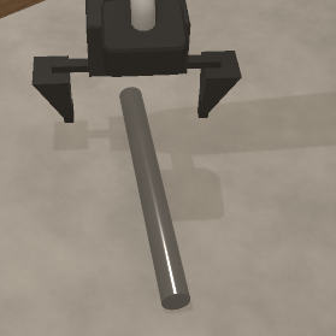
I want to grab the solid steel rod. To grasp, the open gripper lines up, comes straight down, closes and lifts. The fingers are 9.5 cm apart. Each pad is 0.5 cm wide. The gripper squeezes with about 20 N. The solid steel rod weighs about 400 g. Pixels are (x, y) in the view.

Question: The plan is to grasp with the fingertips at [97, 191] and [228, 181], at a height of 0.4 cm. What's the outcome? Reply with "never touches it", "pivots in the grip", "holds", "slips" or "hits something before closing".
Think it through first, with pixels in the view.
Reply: Way in: clear.
The fingers overlap it by 1.4 cm from their tips.
Width at the pads: 1.7 cm
Once gripped, the pads press on it head-on.
Weight: about 400 g
Center of mass: [150, 184], 0.2 cm horizontally from the middle of where it's gripped
The pads can hold that.
Answer: holds
